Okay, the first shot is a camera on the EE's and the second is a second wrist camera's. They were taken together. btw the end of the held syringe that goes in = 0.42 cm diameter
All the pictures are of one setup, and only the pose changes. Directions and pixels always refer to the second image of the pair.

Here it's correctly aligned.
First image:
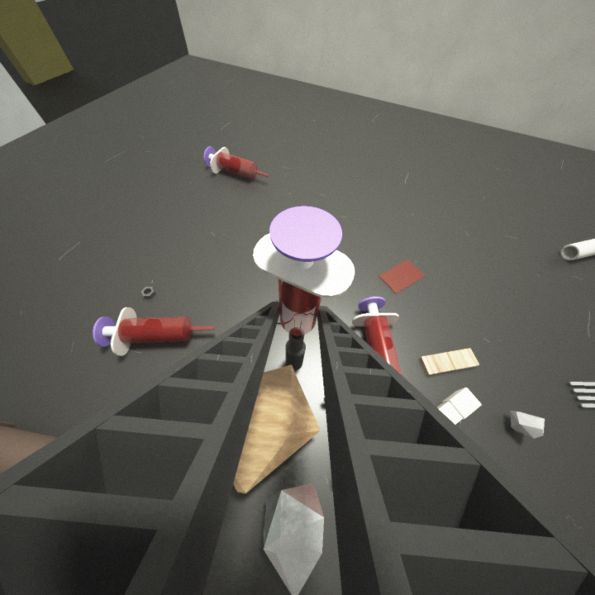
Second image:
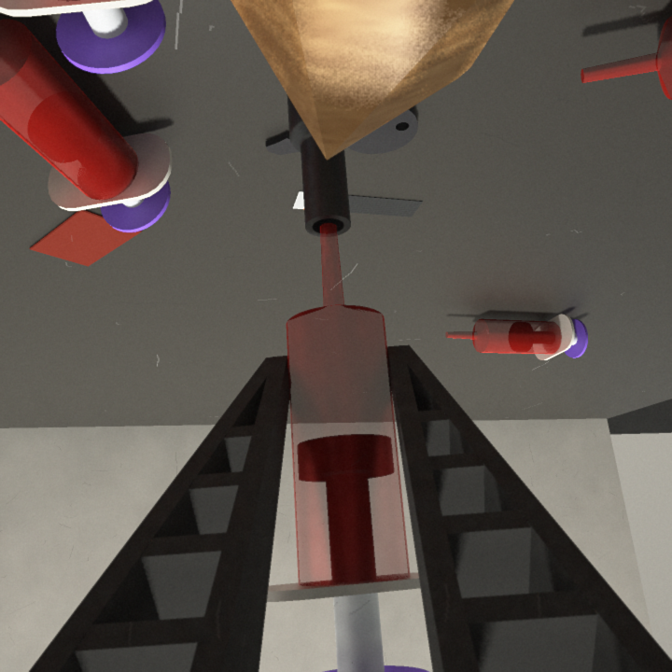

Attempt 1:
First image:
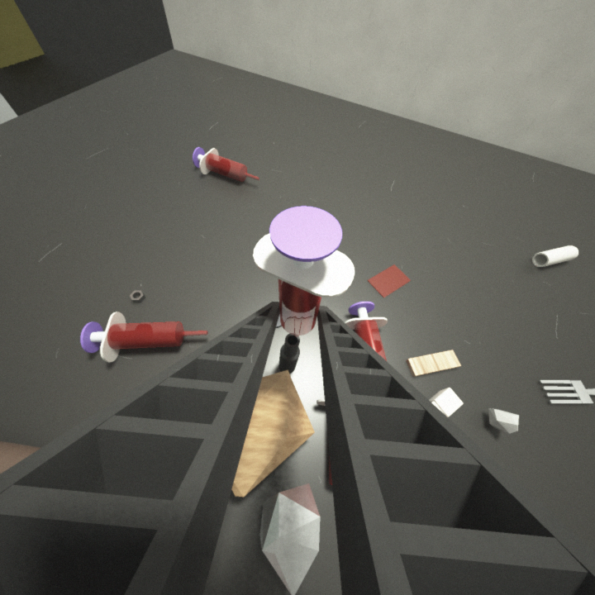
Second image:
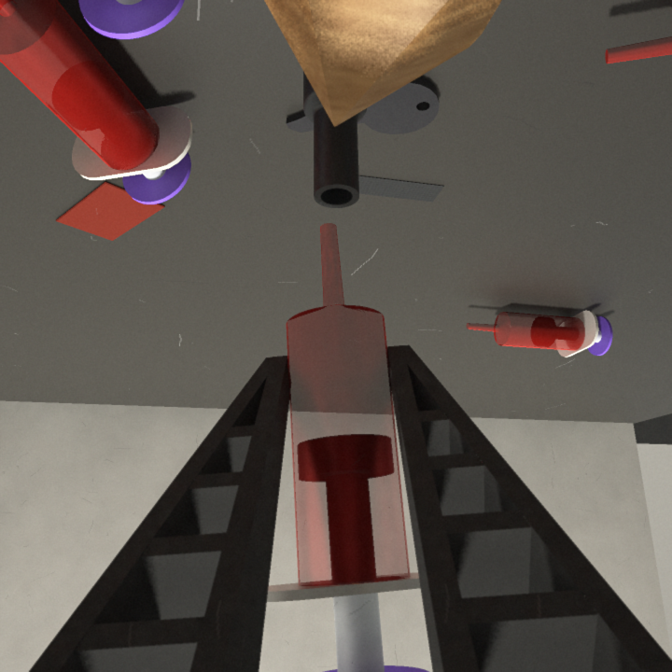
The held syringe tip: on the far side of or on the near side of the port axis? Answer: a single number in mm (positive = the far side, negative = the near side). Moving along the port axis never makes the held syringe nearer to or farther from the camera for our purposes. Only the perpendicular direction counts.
1.8
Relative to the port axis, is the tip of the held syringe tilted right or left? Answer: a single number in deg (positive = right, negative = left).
-3.2
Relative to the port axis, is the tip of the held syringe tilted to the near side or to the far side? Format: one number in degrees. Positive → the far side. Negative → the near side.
0.3
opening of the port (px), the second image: [336, 196]
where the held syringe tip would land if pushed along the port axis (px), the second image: [327, 201]
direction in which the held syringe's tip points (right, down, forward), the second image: [-0.07, -0.94, 0.32]

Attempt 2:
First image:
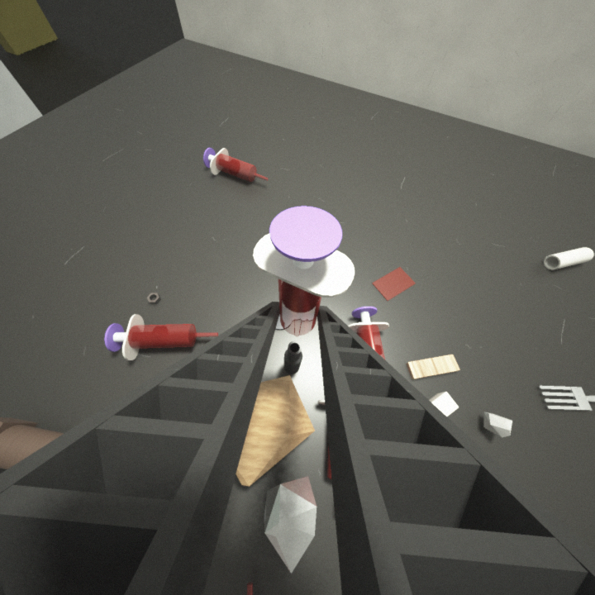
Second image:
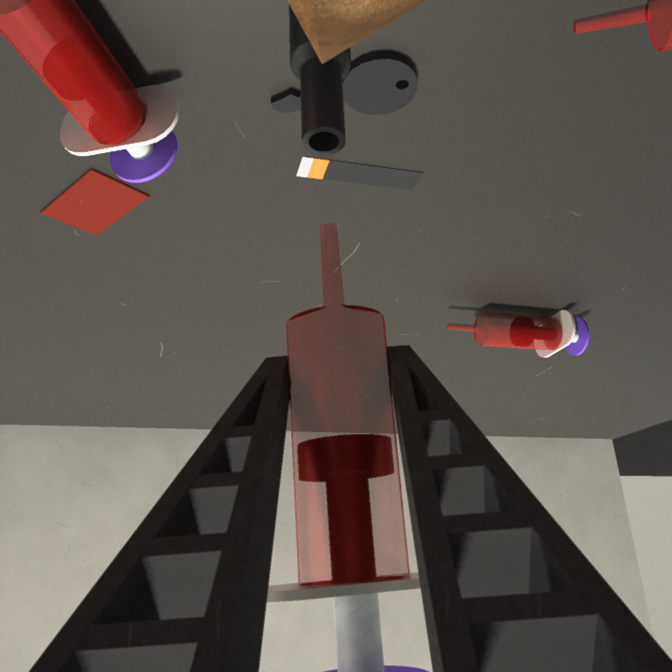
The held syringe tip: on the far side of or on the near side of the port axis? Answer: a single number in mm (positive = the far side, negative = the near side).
2.5
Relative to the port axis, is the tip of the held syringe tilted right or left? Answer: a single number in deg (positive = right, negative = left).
-1.6
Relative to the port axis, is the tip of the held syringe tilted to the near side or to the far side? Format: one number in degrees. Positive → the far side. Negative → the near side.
-3.2
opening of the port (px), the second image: [323, 141]
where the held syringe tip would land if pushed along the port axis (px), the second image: [324, 149]
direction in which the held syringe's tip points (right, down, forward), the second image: [-0.07, -0.94, 0.32]

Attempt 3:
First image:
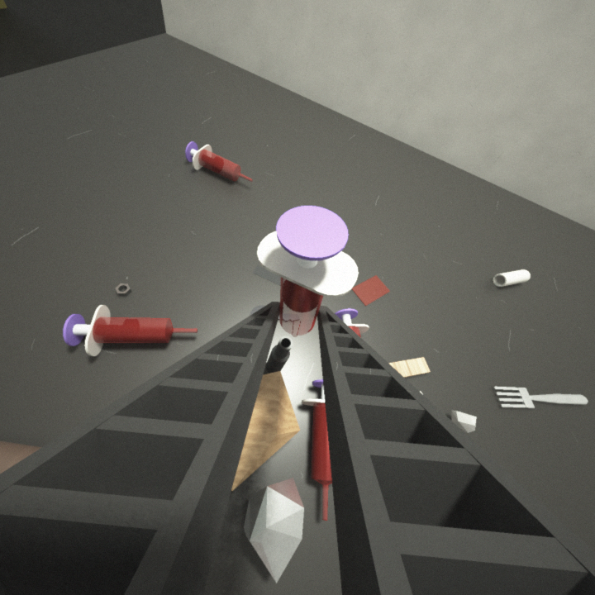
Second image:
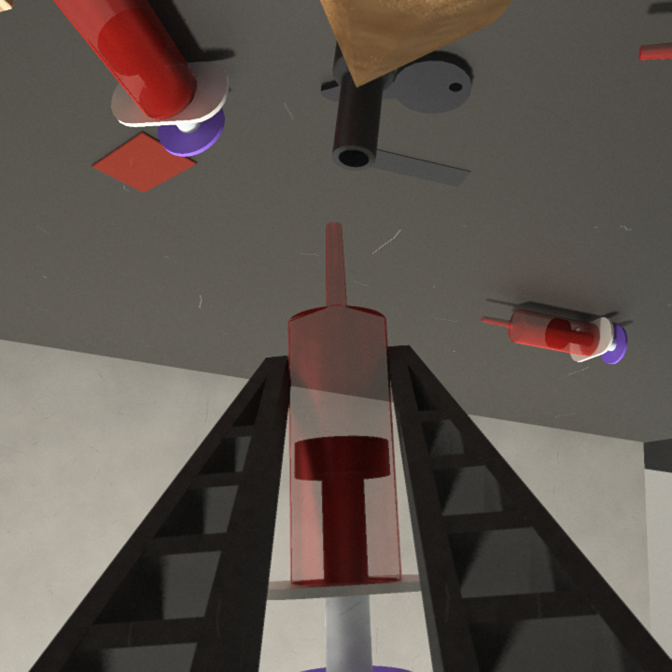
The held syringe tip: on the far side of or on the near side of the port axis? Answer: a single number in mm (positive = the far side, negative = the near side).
-0.1
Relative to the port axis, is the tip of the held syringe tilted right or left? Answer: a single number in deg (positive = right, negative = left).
-8.1
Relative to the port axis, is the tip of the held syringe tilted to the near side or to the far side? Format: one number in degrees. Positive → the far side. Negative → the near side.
0.9
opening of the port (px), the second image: [353, 158]
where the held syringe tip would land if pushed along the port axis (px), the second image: [342, 156]
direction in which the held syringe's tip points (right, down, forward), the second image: [-0.03, -0.95, 0.31]
